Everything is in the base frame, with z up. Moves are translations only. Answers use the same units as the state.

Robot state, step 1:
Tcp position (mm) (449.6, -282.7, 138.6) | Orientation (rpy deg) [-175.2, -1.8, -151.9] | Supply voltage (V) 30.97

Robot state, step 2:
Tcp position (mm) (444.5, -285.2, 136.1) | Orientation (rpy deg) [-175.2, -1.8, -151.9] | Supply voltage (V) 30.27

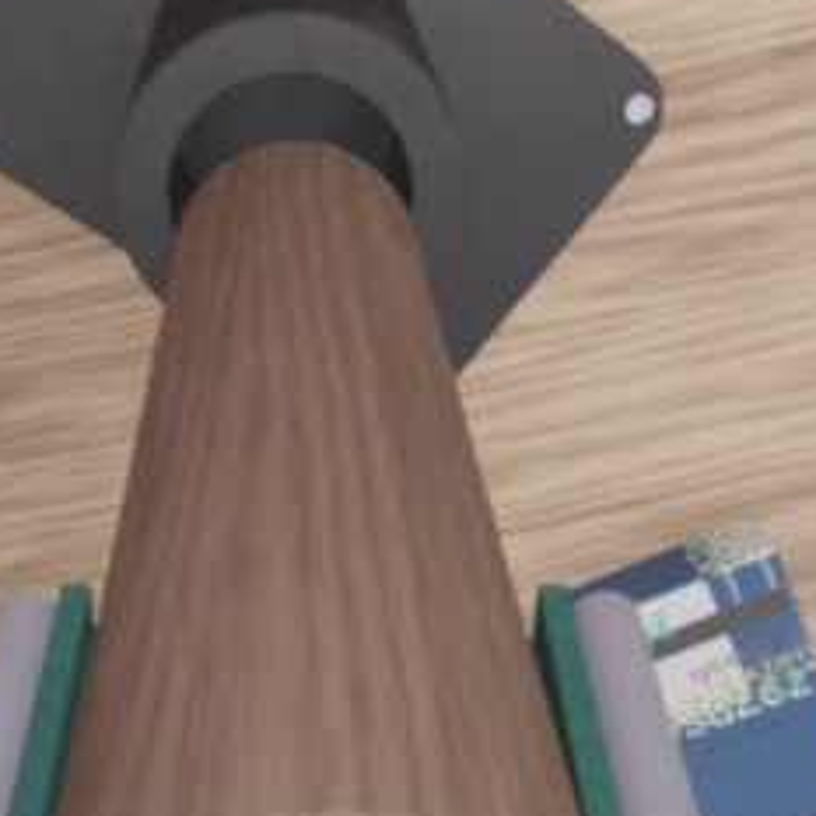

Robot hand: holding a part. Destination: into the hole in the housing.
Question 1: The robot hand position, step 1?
(449.6, -282.7, 138.6)

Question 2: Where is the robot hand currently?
(444.5, -285.2, 136.1)

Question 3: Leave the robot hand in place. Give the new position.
(444.5, -285.2, 136.1)
